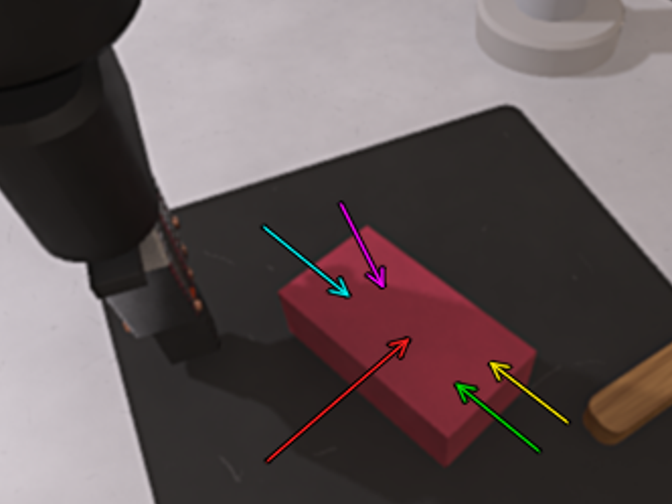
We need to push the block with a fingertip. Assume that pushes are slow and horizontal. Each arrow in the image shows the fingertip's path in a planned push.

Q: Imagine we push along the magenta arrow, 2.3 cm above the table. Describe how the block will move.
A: It slides along with almost no turn.
